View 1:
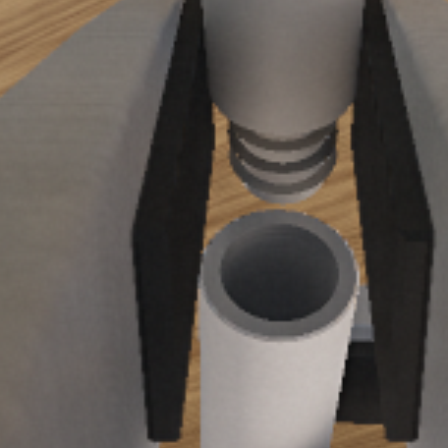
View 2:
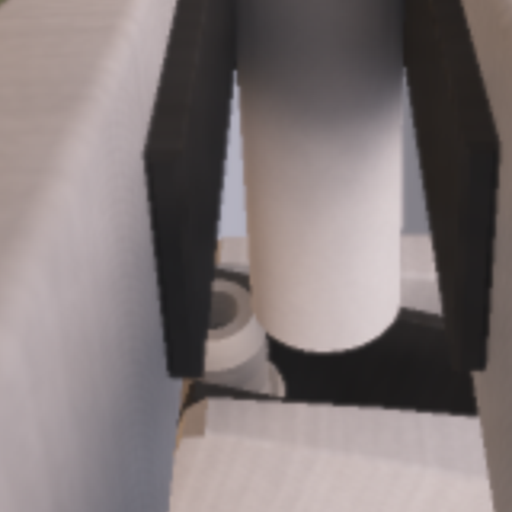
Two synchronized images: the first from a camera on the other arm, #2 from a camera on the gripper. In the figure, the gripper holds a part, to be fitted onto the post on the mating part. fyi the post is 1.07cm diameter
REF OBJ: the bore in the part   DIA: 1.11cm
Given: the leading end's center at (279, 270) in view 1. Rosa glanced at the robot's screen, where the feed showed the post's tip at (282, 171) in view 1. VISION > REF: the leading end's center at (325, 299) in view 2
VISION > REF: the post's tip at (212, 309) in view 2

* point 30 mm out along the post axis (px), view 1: (282, 333)
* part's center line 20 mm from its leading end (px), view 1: (270, 379)
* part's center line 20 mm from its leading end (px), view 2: (321, 134)
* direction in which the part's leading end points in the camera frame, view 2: [0.02, 0.89, 0.46]
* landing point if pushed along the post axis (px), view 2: (325, 304)
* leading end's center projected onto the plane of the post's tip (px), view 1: (279, 265)
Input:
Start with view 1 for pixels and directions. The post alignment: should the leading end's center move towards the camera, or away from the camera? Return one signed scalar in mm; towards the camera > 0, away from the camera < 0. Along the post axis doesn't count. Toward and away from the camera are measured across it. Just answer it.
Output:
-11.4
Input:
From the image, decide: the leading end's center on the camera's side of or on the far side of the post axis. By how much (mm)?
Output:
11.4 mm to the camera's side
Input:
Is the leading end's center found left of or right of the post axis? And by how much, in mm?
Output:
0.4 mm left
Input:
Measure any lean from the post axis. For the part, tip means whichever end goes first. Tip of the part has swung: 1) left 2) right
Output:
2
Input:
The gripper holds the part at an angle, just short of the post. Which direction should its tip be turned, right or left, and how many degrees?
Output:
Left, 2.9 degrees
